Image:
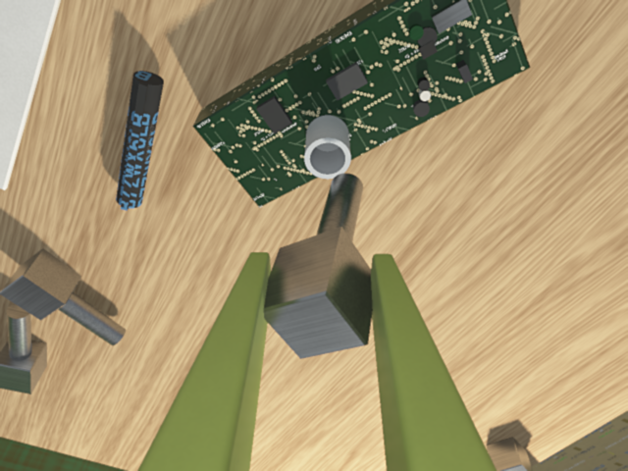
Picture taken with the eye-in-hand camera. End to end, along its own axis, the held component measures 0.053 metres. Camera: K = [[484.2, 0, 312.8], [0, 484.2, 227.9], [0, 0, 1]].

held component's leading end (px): [347, 186]
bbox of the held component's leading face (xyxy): [331, 173, 363, 200]
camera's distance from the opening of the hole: 14.8 cm
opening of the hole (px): [327, 159]
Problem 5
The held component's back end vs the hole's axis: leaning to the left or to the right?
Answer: left
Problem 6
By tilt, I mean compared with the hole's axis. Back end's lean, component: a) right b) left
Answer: b
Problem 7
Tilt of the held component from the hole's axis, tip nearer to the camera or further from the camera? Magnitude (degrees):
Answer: nearer, 3 degrees
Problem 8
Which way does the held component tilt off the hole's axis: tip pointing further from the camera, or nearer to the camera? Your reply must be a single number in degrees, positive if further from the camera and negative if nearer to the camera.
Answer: -3
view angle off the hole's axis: 29 degrees
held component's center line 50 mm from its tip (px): [314, 318]
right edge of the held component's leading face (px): [363, 187]
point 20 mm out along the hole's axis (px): [327, 195]
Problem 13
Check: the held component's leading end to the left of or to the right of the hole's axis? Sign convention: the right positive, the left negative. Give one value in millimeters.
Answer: 5.5
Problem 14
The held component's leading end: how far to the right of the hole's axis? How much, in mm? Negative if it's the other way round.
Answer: 5.5
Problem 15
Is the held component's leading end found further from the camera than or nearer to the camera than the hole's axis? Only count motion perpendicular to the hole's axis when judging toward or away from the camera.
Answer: further
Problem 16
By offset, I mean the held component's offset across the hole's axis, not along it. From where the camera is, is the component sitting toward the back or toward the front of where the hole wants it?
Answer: back
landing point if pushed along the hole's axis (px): [346, 171]
